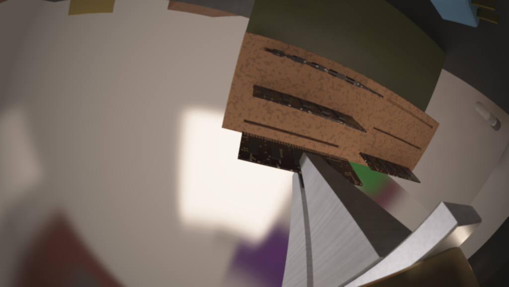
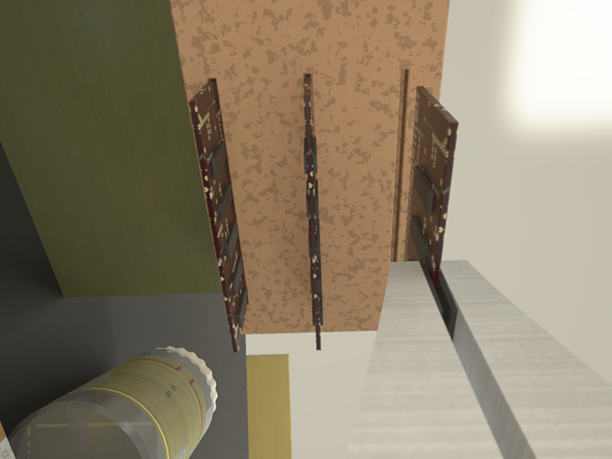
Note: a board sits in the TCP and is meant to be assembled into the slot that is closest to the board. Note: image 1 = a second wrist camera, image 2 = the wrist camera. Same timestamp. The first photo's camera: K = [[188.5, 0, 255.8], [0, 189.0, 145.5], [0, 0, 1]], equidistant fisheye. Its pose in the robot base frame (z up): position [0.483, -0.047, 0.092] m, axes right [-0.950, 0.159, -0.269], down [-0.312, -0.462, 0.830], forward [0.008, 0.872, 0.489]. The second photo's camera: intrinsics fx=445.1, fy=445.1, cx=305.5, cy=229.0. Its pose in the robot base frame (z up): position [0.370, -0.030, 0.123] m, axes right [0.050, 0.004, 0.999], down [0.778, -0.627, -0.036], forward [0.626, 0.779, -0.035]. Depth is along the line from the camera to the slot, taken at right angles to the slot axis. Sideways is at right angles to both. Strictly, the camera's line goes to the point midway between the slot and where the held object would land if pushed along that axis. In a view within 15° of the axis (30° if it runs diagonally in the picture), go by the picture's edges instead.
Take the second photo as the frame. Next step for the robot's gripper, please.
It's lined up and straight, so push it straight in.
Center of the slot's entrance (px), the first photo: (295,134)
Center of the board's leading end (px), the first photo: (299,146)
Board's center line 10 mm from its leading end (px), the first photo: (302,154)
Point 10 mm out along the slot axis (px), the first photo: (297,140)
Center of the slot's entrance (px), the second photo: (397,201)
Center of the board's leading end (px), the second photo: (408,231)
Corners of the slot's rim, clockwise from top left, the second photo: (400,74), (408,74), (394,297), (388,297)
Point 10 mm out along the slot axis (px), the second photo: (402,215)
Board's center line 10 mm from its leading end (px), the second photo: (415,249)
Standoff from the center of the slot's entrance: 20 mm
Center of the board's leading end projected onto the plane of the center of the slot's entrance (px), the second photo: (397,201)
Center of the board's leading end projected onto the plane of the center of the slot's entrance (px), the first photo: (295,134)
